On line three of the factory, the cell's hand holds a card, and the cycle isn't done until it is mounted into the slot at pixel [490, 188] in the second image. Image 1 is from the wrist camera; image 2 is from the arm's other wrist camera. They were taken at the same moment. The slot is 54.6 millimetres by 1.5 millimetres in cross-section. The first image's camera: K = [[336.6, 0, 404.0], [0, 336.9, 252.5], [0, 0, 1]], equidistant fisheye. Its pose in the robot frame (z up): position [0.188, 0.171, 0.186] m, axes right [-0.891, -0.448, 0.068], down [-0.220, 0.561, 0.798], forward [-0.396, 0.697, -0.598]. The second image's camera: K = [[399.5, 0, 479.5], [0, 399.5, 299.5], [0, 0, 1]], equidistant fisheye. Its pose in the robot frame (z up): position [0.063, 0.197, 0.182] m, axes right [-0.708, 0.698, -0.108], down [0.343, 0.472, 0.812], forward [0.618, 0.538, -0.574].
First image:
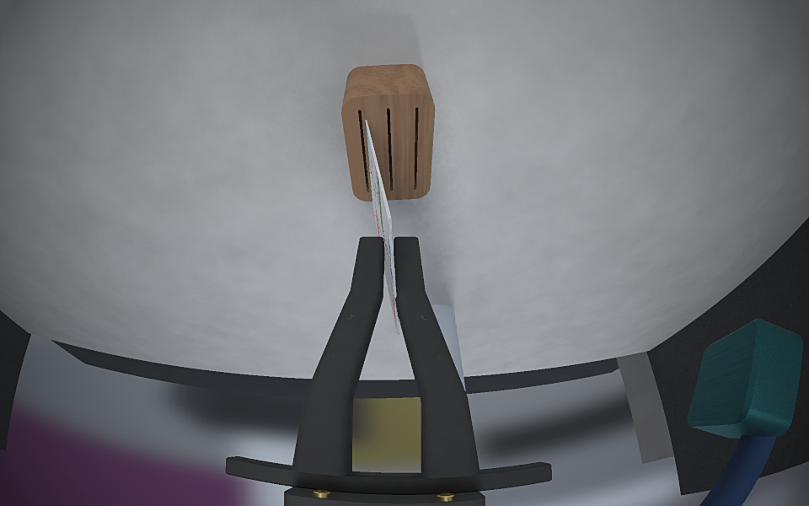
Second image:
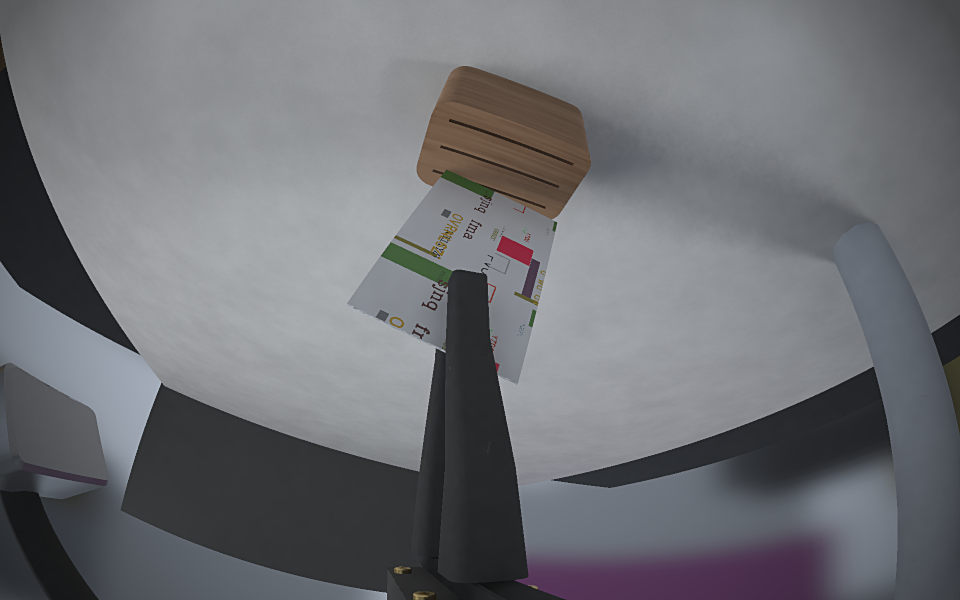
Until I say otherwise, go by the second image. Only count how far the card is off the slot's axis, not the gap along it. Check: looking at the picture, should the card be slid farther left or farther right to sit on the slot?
Farther left
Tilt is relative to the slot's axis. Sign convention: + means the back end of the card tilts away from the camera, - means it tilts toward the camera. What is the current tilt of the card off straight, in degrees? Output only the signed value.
-9
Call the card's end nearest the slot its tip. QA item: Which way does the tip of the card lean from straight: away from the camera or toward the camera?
The tip leans 9° away from the camera.
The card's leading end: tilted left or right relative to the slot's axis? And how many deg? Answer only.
Right, 10°
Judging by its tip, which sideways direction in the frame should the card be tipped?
Left
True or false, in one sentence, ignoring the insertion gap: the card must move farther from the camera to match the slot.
True, it must move farther from the camera.
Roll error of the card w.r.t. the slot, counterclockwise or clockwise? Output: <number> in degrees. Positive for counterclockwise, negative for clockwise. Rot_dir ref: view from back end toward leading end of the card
0
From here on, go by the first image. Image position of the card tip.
[370, 168]
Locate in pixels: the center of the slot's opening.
[364, 154]
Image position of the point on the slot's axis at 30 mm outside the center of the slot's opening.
[363, 193]
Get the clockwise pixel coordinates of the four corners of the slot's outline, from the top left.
[358, 111], [361, 111], [369, 191], [366, 191]
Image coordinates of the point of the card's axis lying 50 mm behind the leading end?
[381, 222]
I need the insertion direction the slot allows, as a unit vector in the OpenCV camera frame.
[-0.07, -0.80, 0.60]
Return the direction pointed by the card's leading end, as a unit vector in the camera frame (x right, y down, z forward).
[-0.17, -0.64, 0.75]
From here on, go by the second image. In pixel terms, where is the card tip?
[502, 195]
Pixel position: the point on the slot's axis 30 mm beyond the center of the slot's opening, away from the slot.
[484, 235]
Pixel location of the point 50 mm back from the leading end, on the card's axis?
[468, 266]
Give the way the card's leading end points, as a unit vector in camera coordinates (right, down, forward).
[0.27, -0.68, 0.68]
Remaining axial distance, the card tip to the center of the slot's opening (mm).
5.8 mm
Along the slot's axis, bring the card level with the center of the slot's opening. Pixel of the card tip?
[502, 187]
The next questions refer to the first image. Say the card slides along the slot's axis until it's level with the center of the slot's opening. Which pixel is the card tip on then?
[370, 161]
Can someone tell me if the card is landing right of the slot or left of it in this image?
It's landing right of it.
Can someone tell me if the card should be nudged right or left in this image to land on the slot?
It should be nudged left.
